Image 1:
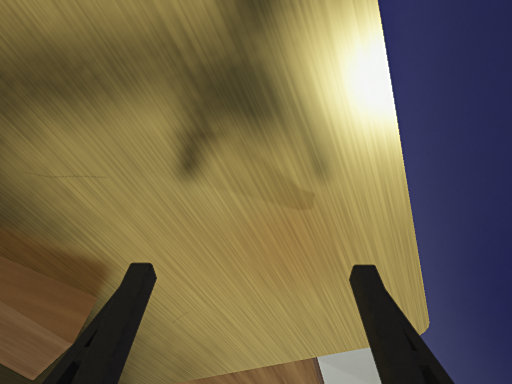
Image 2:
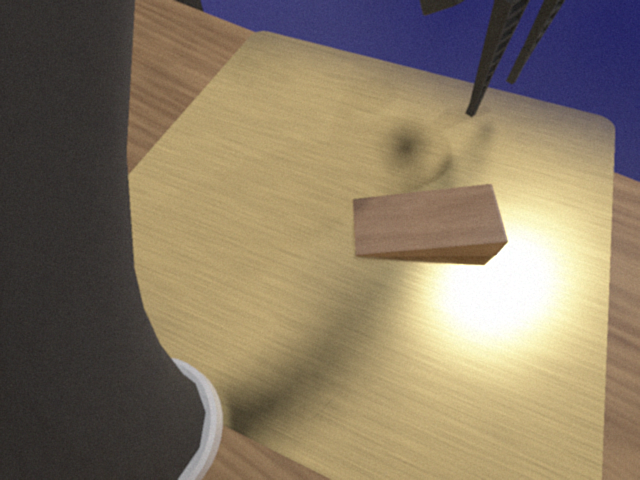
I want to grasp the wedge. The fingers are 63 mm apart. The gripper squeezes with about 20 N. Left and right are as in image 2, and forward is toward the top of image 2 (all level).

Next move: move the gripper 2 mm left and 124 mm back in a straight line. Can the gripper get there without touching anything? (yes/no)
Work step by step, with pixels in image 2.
Path of the gripper's tip: (491, 97) to (522, 197)
Height above the table: 31 mm to 31 mm
Nothing is in the way.
Answer: yes
